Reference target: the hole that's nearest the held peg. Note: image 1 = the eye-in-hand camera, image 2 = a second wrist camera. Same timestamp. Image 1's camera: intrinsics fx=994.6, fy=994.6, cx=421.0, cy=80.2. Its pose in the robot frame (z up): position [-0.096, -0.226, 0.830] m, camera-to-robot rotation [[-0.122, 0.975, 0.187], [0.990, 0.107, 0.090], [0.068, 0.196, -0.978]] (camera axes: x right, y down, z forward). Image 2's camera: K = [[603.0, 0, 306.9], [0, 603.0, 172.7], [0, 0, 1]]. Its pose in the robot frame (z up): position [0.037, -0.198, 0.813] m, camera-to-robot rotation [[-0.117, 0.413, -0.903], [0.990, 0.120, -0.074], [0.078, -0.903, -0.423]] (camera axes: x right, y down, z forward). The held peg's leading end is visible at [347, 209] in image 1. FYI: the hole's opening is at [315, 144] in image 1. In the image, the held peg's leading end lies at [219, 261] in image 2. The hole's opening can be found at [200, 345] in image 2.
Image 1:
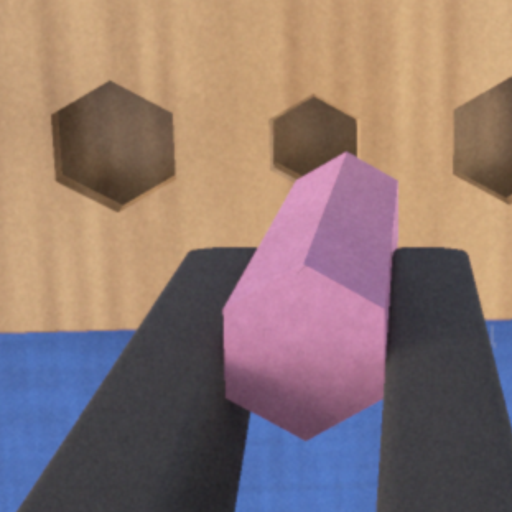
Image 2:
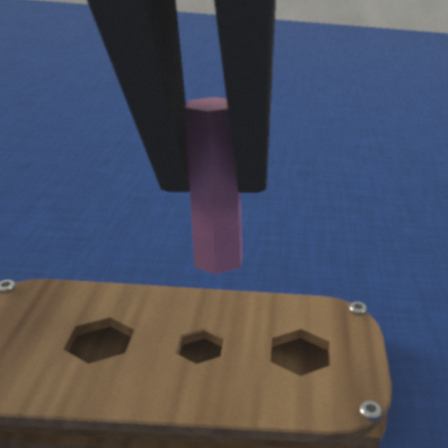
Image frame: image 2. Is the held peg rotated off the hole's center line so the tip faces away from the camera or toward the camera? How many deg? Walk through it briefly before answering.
If it were straight, the held peg would be seen about 56° from end-on
It's seen about 61° from end-on
Its tail end leans 61 - 56 = 5° away from the camera, so its tip points toward the camera
Answer: toward, 5 deg
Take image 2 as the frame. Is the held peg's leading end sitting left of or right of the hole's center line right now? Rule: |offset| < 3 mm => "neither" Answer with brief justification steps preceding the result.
Tip at [219, 261], hole at [200, 345]
Gap along the axis ≈ 22.8 mm
Pushed straight in, it lands at [217, 346]
Its miss has a component of 16.8 px right
Scale that way ≈ 4.52 px/mm
Offset = 16.8 / 4.52 = 3.7 mm
Answer: right
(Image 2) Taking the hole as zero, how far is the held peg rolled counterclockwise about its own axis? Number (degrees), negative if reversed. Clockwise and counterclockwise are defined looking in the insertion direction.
0
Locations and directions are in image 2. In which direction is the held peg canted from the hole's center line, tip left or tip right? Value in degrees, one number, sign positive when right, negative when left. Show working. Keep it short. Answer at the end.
Tip at [219, 261]
30 mm back along its center line: [212, 121]
If it were straight, that would be at [221, 126]
The difference has a component of 9.2 px left
At about 5.35 px/mm, that's 9.2 / 5.35 = 1.7 mm
Its tail end leans asin(1.7 / 30) = 3° that way, so its tip points right
Answer: 3
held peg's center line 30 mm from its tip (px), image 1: [311, 331]
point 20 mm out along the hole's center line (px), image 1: [307, 199]
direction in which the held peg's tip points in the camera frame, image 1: [0.00, -0.12, 0.99]
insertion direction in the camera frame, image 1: [-0.07, -0.20, 0.98]
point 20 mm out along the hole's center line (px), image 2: [201, 270]
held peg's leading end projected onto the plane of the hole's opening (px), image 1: [348, 144]
